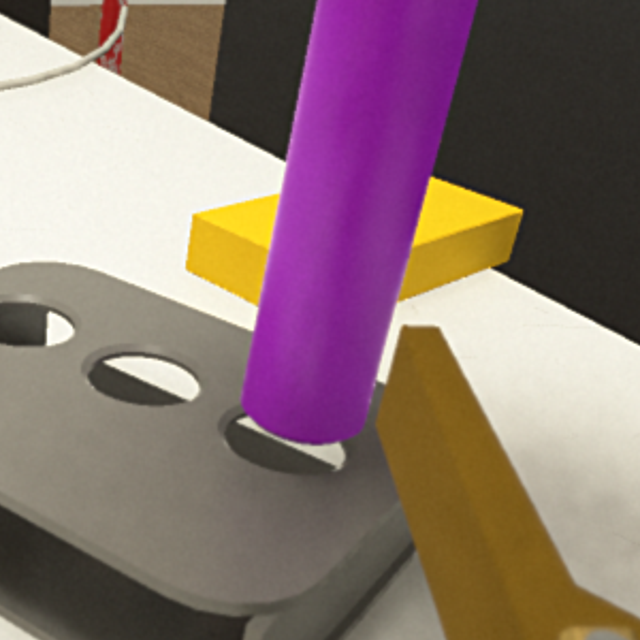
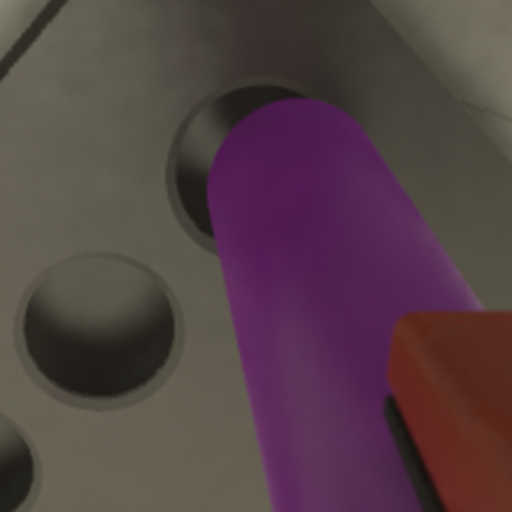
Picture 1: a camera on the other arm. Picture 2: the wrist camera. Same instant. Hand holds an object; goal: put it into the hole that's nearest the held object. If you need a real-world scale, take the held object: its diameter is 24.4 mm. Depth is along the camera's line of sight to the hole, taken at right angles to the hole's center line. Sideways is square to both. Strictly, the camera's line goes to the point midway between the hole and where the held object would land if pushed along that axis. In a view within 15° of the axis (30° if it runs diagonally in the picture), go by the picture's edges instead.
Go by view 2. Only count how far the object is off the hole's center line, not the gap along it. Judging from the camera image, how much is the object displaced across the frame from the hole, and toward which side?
3.9 mm toward the right
